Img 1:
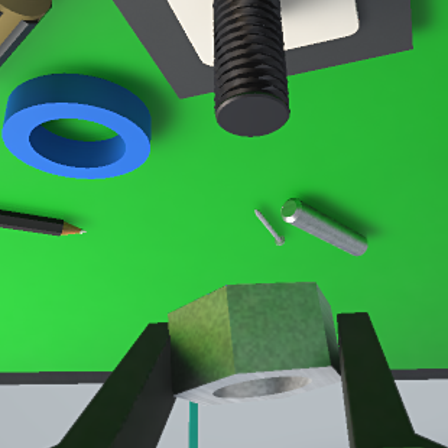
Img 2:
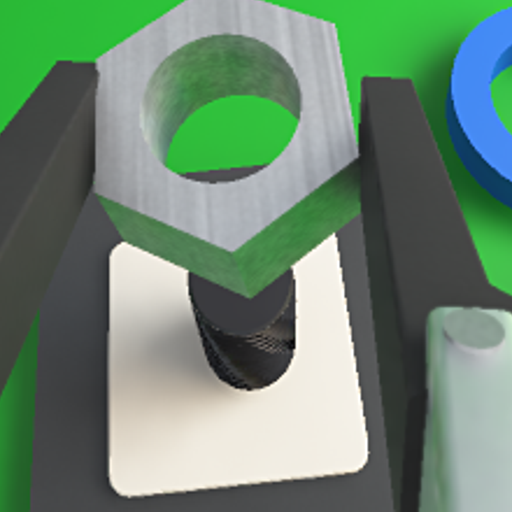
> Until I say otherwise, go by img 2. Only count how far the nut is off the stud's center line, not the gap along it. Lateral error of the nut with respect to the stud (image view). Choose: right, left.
Right
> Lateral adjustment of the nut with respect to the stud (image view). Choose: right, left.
Left
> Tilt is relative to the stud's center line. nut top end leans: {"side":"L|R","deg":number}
{"side":"L","deg":5}
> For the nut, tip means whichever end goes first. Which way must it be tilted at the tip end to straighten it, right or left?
left
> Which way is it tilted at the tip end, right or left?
right
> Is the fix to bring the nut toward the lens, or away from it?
Away from the lens, 1 mm.
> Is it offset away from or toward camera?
Toward
